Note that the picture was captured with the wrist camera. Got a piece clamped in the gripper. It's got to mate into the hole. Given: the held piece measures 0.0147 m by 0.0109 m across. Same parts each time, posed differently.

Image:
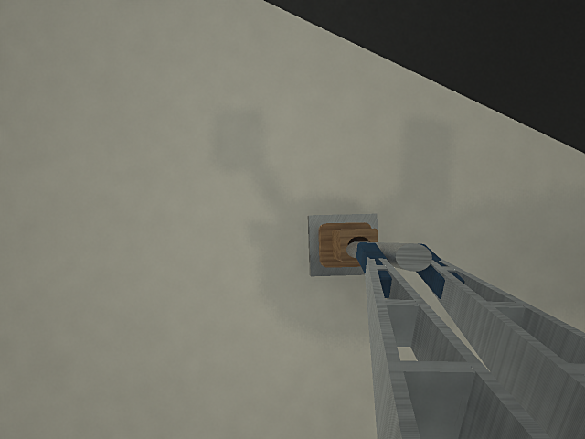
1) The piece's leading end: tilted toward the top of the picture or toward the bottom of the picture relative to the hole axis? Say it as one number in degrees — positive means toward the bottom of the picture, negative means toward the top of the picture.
0
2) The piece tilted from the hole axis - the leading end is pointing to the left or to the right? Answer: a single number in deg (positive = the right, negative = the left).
0
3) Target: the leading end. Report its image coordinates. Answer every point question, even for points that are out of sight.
(357, 249)
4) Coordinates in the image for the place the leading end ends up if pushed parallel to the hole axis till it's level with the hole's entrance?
(357, 249)

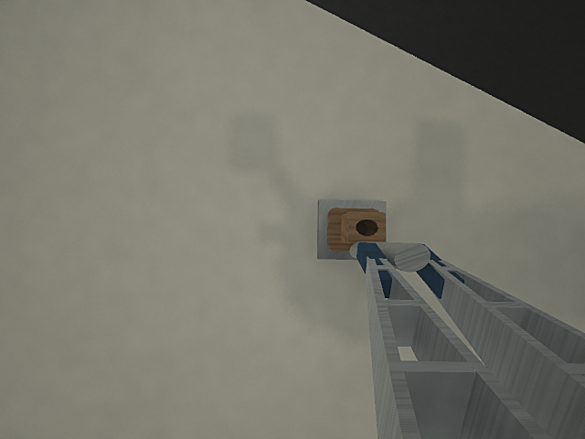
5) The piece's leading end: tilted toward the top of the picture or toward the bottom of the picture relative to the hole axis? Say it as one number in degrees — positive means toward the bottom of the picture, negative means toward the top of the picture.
0
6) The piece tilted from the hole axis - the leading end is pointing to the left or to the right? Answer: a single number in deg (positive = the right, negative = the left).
0
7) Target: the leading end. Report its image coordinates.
(360, 249)
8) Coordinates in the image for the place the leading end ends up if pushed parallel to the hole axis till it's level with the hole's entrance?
(358, 249)

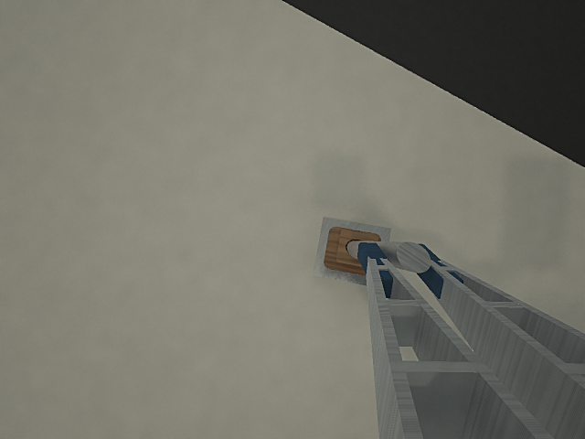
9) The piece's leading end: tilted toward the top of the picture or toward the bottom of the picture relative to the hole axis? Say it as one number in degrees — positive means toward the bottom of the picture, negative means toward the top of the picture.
-6
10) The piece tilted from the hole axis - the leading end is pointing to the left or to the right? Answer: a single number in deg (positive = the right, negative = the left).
-11
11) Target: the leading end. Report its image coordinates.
(357, 249)
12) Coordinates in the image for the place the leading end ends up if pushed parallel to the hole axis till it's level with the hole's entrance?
(356, 250)

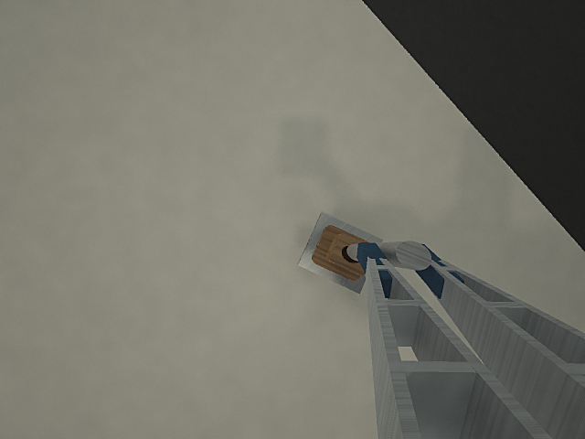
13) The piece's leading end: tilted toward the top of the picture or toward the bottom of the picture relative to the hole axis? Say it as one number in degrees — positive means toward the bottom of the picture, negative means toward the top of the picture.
0
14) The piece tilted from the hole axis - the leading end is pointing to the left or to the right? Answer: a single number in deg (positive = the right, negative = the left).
-2
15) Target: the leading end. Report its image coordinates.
(357, 252)
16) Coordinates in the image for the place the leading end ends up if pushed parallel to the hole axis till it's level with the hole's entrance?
(354, 252)

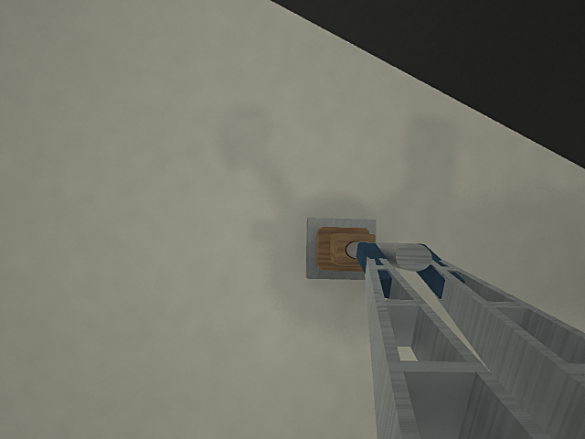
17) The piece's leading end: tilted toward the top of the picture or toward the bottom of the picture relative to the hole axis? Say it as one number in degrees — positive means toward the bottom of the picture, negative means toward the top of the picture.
0
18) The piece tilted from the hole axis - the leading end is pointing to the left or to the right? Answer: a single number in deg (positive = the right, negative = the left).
0
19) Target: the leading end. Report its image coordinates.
(357, 249)
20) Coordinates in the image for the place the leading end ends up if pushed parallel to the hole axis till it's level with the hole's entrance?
(356, 249)
